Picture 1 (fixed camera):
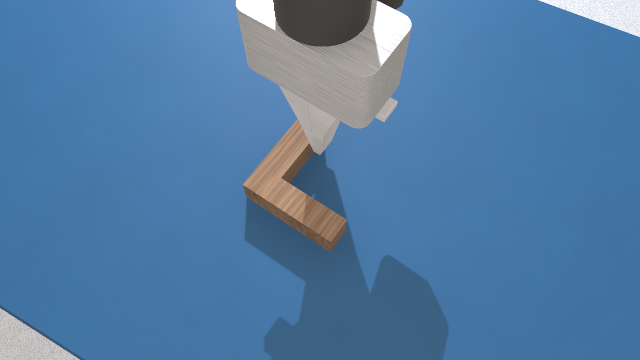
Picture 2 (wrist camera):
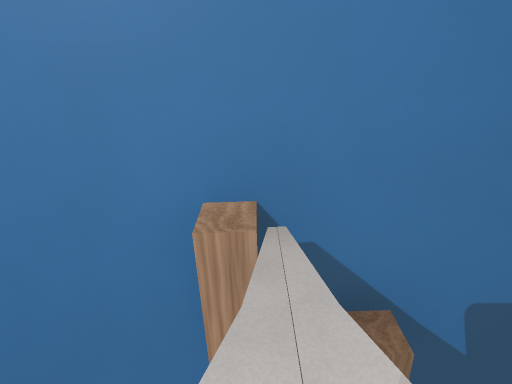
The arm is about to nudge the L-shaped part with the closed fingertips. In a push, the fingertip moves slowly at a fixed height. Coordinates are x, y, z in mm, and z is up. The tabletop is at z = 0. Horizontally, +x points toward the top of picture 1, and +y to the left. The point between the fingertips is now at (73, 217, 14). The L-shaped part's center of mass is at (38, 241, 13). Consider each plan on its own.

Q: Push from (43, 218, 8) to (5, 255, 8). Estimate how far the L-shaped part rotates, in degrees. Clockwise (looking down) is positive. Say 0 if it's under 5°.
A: 22

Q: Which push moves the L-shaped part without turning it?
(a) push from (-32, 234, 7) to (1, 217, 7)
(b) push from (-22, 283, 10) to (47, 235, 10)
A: (b)

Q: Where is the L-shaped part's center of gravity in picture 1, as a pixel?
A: (293, 183)

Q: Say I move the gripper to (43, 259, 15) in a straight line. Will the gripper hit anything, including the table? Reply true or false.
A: true

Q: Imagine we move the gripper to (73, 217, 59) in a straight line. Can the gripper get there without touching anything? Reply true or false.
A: true

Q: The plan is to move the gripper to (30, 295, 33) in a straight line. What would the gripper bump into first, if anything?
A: The L-shaped part
